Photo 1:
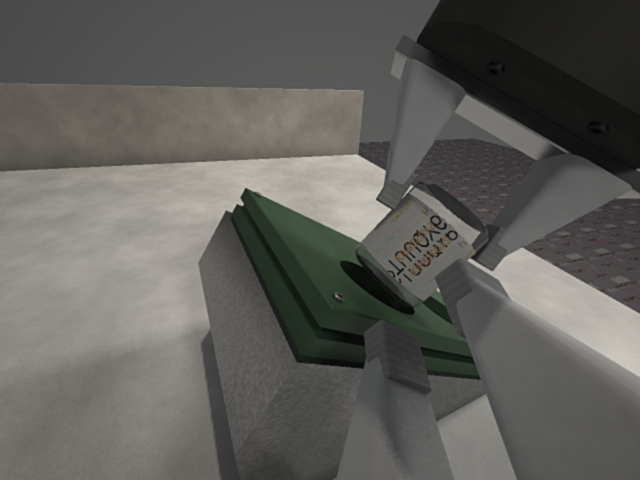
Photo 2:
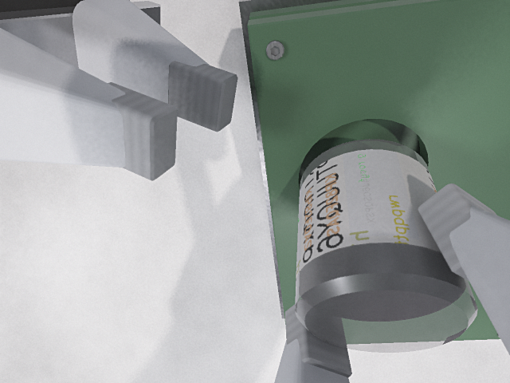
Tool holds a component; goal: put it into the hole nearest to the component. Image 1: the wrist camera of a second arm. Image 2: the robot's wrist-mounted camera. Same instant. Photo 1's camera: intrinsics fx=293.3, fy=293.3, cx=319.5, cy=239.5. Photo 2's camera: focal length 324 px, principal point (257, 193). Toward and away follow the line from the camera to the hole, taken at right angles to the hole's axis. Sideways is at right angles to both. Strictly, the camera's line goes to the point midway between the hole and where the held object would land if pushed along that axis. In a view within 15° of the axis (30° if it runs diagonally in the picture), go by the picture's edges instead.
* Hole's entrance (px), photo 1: (376, 285)
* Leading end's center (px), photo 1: (382, 279)
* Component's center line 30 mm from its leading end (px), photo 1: (436, 225)
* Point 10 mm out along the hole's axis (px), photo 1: (390, 265)
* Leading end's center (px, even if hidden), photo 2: (361, 183)
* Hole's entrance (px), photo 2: (361, 177)
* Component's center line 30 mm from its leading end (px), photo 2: (375, 282)
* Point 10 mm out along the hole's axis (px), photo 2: (370, 199)
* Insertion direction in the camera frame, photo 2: [0.03, -0.62, 0.79]
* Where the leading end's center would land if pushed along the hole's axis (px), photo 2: (358, 175)
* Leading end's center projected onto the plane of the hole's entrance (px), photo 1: (377, 286)
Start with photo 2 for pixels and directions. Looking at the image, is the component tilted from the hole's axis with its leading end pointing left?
No
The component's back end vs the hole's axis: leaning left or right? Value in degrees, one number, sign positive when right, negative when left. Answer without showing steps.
-9
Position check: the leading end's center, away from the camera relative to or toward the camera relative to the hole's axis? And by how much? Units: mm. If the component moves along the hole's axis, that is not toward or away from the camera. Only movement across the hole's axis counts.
Toward, 0.9 mm
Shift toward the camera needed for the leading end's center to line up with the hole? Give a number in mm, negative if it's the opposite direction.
-0.9
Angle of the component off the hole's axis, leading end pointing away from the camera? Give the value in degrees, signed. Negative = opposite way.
-5
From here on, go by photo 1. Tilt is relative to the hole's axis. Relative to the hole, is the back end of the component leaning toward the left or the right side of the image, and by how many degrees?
Toward the right side, 10 degrees
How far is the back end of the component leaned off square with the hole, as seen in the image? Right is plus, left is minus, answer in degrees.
10°
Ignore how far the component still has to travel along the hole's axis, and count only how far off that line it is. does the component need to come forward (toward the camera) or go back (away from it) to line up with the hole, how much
back, 1.1 mm
